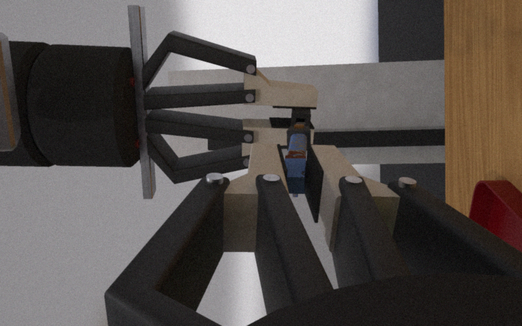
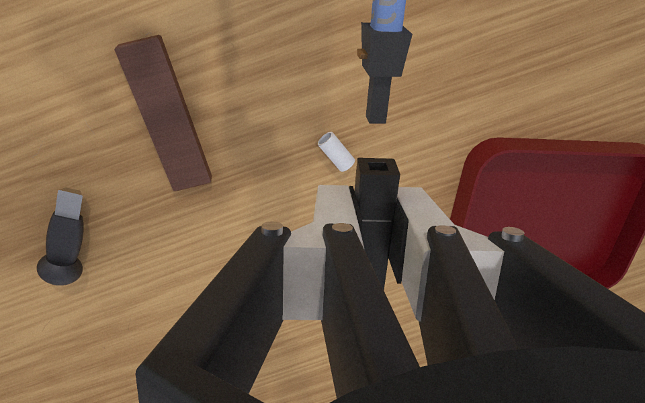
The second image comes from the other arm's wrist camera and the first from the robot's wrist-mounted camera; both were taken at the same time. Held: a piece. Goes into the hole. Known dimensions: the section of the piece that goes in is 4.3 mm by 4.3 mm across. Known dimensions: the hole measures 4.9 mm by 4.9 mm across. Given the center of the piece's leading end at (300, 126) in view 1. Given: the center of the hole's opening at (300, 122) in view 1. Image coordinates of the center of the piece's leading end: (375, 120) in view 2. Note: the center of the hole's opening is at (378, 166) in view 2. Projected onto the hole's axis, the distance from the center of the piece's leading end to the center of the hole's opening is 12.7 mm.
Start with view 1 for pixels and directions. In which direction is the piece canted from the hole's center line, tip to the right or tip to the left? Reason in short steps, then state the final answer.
Tip at (300, 126)
50 mm back along its center line: (295, 164)
If it were straight, that would be at (301, 164)
The difference has a component of 5.4 px to the left
At about 2.62 px/mm, that's 5.4 / 2.62 = 2.1 mm
Its rear end leans asin(2.1 / 50) = 2° that way, so its tip points to the right
=> Right
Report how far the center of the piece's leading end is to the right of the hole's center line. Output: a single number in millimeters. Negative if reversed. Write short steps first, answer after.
Tip at (300, 126), hole at (300, 122)
Gap along the axis ≈ 12.7 mm
Pushed straight in, it lands at (300, 119)
Its miss has a component of 0.1 px to the right
Scale that way ≈ 1.89 px/mm
Offset = 0.1 / 1.89 = 0.1 mm
=> 0.1
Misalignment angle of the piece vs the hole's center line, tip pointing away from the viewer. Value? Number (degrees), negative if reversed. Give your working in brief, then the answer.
Tip at (300, 126)
50 mm back along its center line: (295, 164)
If it were straight, that would be at (301, 164)
The difference has a component of 0.7 px toward the viewer
At about 2.41 px/mm, that's 0.7 / 2.41 = 0.3 mm
Its rear end leans asin(0.3 / 50) = 0° that way
=> 0
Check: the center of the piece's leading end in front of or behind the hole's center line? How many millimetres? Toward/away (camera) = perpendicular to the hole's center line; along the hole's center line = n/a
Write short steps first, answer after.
View 1: tip at (300, 126), hole at (300, 122)
View 2: tip at (375, 120), hole at (378, 166)
Let g be the gap along the axis, d the offset away from view 1's camera, and s the offset to the right in view 1
s ≈ 0.1 mm
In view 1 it looks 1.7 mm out along the axis: 0.28 g + 0.96 d = 1.7
In view 2 it looks 11.3 mm out along the axis: 0.91 g + 0.12 d + 0.41 s = 11.3
Solving: g = 12.6 mm, d = -1.9 mm
=> 1.9 mm in front
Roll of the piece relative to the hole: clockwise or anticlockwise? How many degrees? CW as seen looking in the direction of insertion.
Can't tell exactly from this view: somewhere between 7 degrees clockwise and 22 degrees anticlockwise. A closer look or another angle would help.
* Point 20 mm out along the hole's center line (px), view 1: (300, 134)
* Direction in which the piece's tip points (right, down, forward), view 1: [0.13, -0.38, 0.92]
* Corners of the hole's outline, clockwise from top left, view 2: (367, 162), (386, 162), (388, 170), (370, 170)
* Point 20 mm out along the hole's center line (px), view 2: (386, 92)
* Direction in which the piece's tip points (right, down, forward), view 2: [-0.05, 0.85, 0.53]
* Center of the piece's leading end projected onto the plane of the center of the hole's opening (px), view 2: (370, 166)
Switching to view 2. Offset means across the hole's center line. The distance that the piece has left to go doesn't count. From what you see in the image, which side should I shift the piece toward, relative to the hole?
The right
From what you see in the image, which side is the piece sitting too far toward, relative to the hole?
The left
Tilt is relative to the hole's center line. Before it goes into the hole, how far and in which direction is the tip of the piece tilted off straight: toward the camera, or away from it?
2° away from the camera
